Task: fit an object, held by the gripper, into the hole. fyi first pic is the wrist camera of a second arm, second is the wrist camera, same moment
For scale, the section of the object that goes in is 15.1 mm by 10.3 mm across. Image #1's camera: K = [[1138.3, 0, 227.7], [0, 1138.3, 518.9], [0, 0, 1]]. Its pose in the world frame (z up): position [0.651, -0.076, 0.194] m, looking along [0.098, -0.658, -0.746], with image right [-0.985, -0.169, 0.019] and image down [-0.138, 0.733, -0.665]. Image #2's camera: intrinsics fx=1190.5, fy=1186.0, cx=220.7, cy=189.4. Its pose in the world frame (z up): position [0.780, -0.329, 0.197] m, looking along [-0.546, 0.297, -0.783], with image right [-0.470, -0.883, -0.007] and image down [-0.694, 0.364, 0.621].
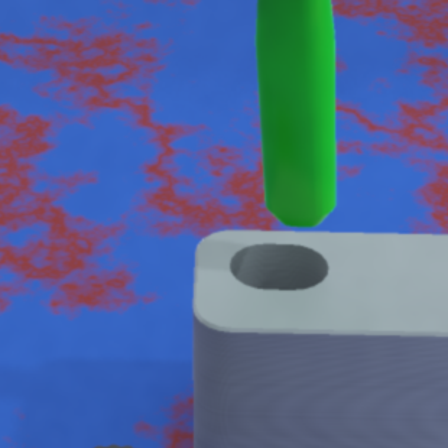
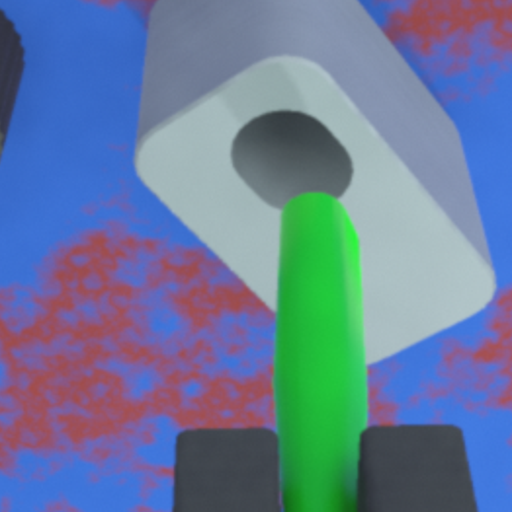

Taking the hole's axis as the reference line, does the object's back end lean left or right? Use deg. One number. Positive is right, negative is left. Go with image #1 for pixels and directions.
-5

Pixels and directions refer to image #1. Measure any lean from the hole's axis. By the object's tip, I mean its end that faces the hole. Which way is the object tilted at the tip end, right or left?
Right

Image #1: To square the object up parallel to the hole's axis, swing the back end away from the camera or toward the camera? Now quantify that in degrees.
1° away

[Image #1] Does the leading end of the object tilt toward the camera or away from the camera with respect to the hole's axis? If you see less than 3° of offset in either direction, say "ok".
ok

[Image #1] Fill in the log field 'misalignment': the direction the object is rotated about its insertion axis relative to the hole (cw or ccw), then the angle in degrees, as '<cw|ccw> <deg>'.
cw 13

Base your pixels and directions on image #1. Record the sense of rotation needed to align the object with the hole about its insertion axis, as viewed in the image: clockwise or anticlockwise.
anticlockwise

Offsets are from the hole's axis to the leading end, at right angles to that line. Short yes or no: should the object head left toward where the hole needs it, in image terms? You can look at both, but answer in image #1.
Yes

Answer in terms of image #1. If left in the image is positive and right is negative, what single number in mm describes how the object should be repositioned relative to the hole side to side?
+4.0 mm

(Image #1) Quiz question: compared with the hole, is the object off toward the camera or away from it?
Away from it

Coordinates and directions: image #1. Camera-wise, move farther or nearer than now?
Nearer
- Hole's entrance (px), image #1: [279, 266]
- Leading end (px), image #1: [301, 218]
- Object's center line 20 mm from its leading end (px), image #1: [298, 133]
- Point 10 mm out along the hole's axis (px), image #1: [281, 227]
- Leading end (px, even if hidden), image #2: [320, 217]
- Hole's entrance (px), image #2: [292, 163]
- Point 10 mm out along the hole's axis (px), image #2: [294, 202]
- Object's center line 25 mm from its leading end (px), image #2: [320, 321]
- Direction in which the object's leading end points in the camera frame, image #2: [0.07, -0.56, 0.83]
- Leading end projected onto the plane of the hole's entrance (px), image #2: [316, 173]
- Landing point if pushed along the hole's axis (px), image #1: [297, 261]

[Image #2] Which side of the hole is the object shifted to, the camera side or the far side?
The far side, 2.6 mm.

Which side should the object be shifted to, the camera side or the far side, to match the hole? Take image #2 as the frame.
The camera side, 2.6 mm.
